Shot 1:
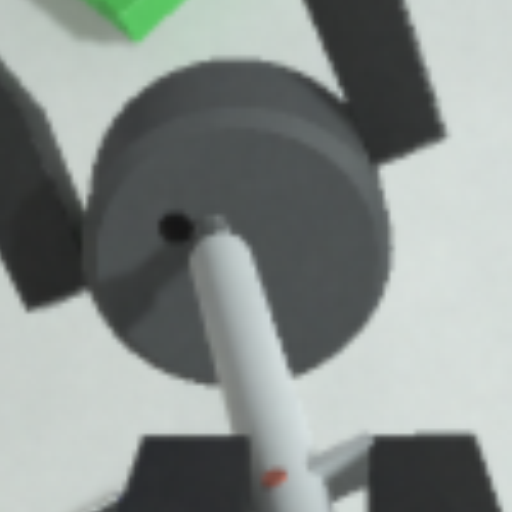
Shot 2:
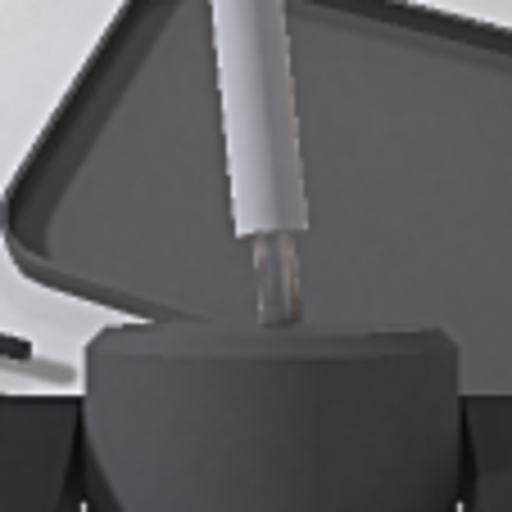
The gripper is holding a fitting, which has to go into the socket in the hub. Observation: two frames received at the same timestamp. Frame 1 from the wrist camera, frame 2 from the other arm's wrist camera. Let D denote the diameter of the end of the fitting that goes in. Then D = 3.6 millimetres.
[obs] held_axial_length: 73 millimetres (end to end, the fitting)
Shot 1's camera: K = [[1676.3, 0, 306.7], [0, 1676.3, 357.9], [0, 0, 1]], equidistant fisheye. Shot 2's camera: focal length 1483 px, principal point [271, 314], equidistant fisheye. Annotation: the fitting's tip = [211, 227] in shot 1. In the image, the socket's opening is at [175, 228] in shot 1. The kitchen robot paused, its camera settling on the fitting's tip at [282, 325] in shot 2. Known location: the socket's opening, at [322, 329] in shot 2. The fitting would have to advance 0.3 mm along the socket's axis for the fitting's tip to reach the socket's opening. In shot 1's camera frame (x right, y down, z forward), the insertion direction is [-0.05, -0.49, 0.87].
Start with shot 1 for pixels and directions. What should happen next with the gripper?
Tilt the fitting's back end 6.7 degrees left, pivoting on its tip. Move the fitting 3.7 mm left. Then push it straight in.
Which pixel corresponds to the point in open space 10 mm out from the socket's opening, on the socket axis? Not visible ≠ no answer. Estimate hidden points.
[174, 270]
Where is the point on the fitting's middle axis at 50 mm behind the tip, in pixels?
[286, 490]
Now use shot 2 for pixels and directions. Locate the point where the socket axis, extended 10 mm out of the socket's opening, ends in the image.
[322, 213]
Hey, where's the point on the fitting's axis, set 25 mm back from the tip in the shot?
[251, 42]
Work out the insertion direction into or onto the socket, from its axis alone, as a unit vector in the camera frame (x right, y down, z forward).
[0.00, 1.00, 0.03]
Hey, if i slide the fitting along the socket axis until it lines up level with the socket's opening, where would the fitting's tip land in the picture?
[282, 329]
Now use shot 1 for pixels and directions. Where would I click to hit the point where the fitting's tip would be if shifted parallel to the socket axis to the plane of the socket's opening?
[211, 226]
